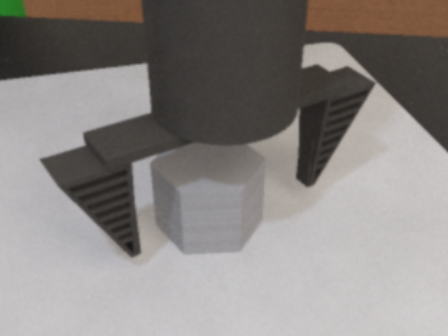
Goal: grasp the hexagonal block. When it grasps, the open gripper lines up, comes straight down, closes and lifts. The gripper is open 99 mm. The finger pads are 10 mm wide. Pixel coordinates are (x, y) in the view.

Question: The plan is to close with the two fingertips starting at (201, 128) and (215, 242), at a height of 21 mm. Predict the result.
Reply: It's held firmly, and lifts cleanly.
